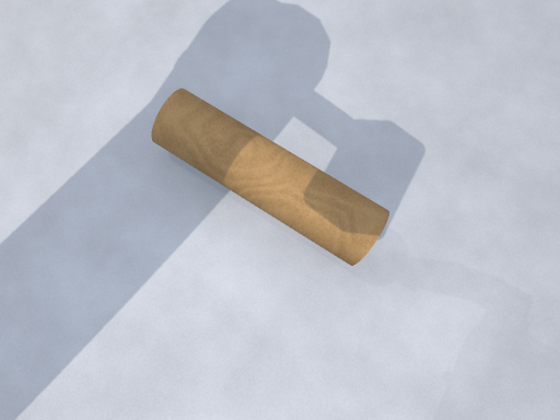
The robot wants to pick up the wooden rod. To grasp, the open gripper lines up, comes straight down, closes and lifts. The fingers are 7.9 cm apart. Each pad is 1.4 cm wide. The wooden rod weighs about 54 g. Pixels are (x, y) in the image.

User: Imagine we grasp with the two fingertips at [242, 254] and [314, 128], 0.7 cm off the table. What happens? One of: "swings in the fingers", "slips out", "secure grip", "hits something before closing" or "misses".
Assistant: secure grip
